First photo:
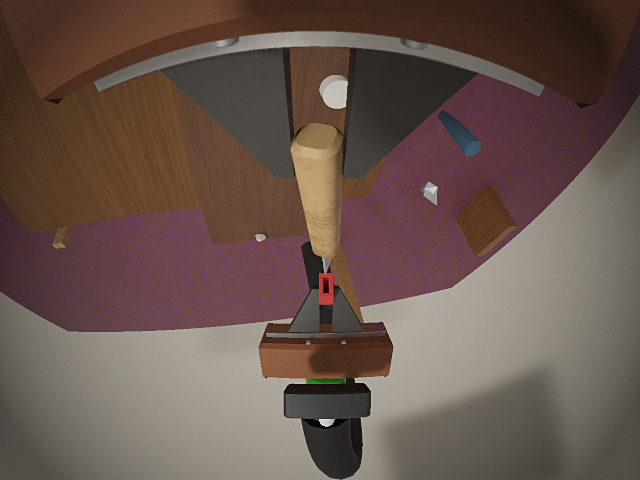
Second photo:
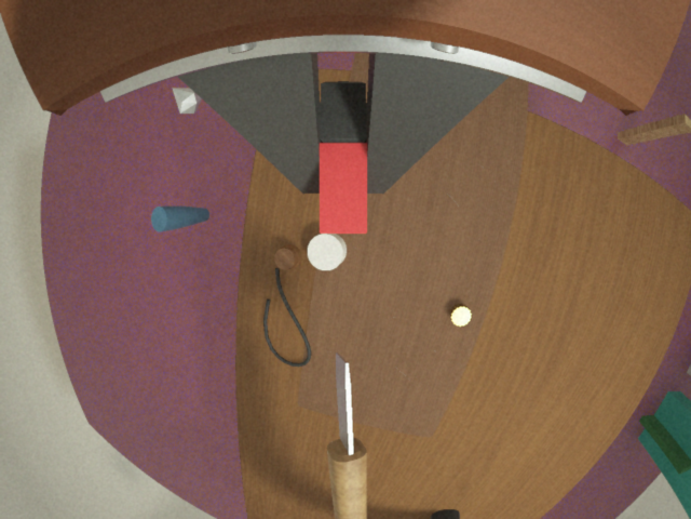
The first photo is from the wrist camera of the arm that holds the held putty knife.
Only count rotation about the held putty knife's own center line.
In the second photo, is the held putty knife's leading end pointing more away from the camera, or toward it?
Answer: toward
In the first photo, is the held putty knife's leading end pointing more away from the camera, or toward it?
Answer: away
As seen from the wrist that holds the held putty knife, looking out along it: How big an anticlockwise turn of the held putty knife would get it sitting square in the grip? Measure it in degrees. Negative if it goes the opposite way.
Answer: 19.0
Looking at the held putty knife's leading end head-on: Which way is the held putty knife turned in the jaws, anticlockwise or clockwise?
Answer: anticlockwise
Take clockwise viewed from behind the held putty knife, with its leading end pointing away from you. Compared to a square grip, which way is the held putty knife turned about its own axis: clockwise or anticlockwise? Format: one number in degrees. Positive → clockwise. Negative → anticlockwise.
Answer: 19.0
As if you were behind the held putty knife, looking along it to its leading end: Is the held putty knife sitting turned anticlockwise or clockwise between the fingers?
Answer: clockwise
